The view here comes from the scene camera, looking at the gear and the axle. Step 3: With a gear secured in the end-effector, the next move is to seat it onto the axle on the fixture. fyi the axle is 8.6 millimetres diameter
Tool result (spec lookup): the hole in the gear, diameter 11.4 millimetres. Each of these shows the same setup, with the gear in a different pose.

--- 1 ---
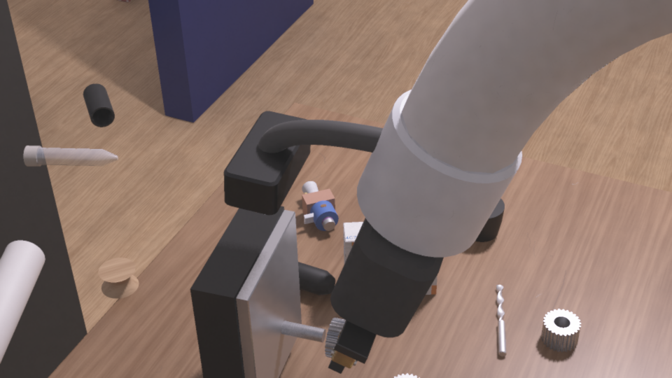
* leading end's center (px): [330, 337]
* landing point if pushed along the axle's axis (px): [323, 335]
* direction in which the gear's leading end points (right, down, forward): [-0.96, -0.16, 0.24]
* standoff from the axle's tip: 4.5 mm

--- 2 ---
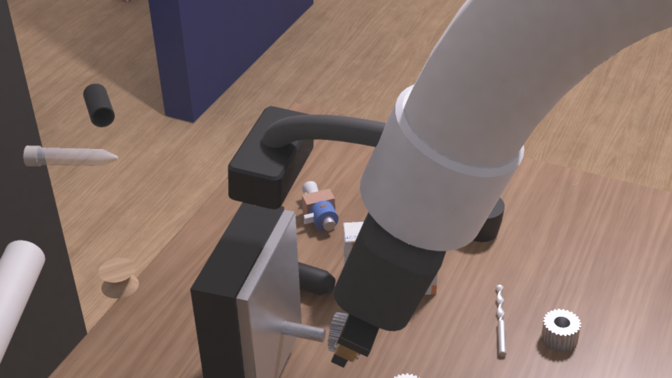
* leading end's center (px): [333, 331]
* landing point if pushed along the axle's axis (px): [326, 330]
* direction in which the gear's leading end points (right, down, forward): [-0.96, -0.16, 0.24]
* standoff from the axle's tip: 4.7 mm

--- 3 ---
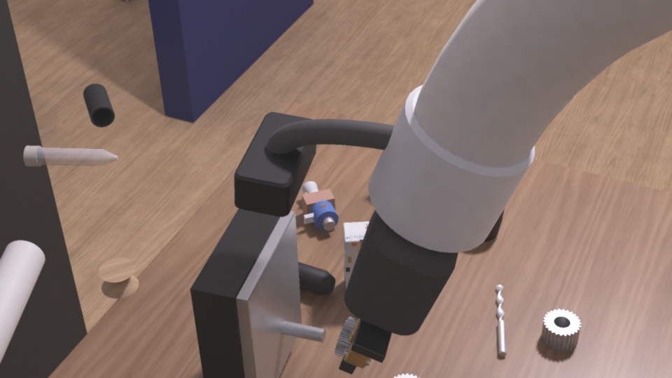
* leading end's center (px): [342, 335]
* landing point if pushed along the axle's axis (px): [323, 331]
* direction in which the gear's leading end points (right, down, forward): [-0.92, -0.33, 0.20]
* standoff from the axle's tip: 12.4 mm

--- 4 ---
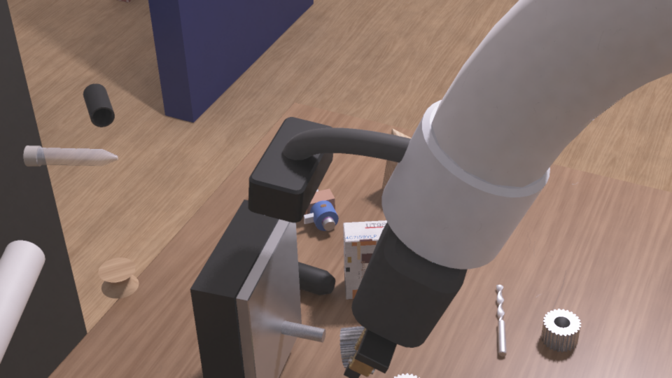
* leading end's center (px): [343, 347]
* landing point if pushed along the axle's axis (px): [322, 343]
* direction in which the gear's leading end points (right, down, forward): [-0.98, 0.10, 0.15]
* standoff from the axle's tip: 13.6 mm

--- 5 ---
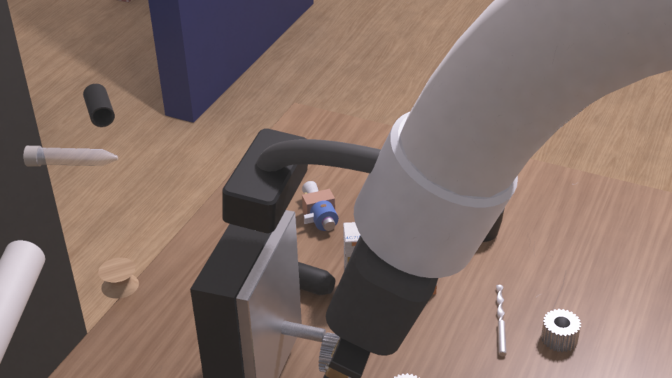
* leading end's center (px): [323, 351]
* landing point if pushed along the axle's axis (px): [323, 351]
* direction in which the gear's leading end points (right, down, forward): [-0.96, -0.15, 0.22]
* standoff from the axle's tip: 0.5 mm

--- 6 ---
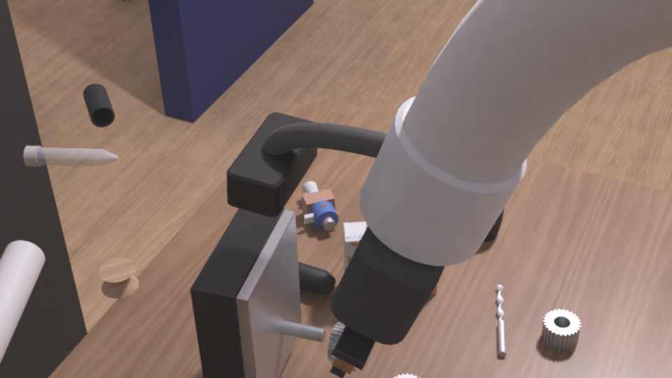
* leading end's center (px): [334, 341]
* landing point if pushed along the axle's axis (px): [322, 338]
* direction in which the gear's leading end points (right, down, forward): [-0.94, -0.20, 0.28]
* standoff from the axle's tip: 7.7 mm

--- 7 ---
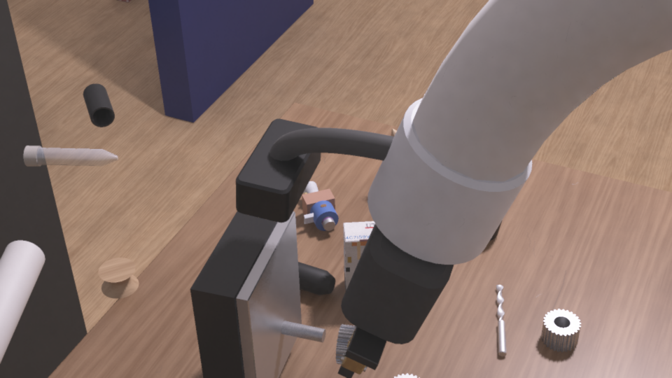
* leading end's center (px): [339, 344]
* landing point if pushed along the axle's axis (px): [324, 341]
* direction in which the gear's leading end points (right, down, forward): [-0.98, -0.10, 0.17]
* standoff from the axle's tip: 9.8 mm

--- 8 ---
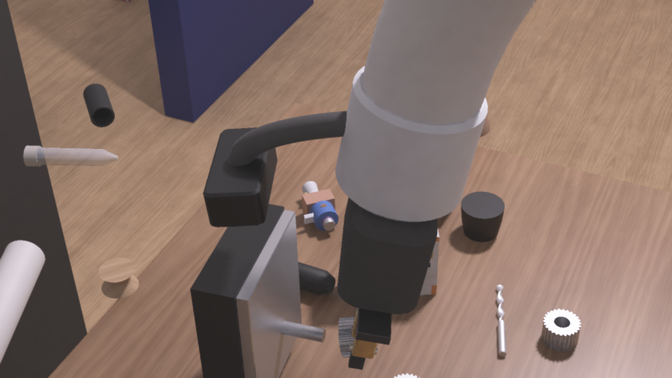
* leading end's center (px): [341, 337]
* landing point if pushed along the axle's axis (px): [323, 334]
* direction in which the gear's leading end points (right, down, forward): [-0.98, 0.11, 0.16]
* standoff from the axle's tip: 12.2 mm
